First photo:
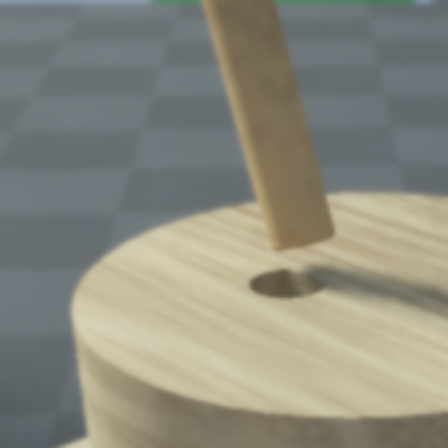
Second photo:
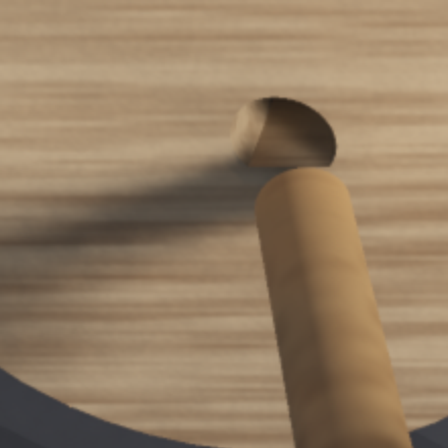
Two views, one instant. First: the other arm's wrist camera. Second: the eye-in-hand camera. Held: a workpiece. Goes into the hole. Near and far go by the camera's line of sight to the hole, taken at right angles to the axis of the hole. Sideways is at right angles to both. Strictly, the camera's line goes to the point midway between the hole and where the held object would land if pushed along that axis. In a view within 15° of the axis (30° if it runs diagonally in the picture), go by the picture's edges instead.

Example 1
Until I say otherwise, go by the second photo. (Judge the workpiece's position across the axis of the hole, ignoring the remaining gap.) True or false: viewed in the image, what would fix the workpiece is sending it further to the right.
False
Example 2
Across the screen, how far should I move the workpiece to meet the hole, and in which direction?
3.4 mm to the left
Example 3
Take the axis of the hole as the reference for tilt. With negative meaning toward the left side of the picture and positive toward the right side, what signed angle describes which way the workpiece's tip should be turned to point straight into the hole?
+17°
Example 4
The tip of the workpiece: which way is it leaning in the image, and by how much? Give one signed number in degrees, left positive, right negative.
17°
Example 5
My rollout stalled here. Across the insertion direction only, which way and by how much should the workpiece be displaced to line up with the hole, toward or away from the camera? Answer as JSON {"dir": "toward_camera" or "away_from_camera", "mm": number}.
{"dir": "toward_camera", "mm": 3.3}
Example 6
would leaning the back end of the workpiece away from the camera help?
yes
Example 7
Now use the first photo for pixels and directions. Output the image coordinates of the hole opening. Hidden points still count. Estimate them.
(288, 283)
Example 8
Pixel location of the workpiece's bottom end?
(305, 243)
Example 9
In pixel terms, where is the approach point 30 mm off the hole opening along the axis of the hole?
(274, 36)
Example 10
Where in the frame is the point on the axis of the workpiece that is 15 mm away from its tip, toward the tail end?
(272, 122)
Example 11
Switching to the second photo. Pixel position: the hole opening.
(283, 140)
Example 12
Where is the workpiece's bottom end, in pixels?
(302, 203)
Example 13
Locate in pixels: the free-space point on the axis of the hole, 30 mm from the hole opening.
(199, 375)
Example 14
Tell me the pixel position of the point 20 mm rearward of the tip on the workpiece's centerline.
(332, 347)
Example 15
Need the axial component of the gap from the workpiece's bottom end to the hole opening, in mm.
3.6
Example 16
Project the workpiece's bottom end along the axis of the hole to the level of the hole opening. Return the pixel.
(310, 178)
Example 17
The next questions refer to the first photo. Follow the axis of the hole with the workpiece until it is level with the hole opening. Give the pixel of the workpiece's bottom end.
(306, 270)
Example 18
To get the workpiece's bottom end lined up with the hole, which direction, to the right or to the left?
left
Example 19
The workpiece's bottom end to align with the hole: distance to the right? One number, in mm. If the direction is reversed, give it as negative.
-2.3
